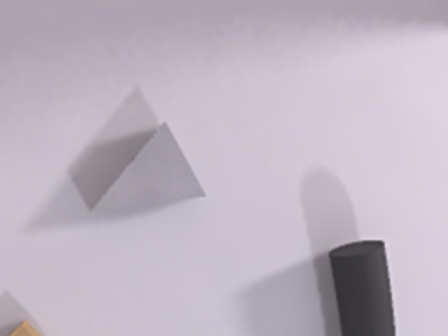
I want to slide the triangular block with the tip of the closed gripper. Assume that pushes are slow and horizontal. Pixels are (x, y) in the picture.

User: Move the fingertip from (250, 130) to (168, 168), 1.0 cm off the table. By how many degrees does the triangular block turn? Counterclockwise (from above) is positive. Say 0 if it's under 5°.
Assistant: 0
